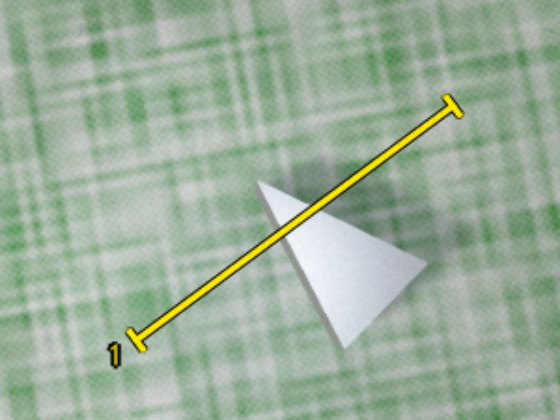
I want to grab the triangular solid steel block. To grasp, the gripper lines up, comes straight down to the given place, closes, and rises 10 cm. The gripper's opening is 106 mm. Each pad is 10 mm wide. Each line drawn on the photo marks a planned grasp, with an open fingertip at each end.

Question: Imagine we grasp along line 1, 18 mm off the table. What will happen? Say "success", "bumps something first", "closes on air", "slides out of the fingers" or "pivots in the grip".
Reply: success
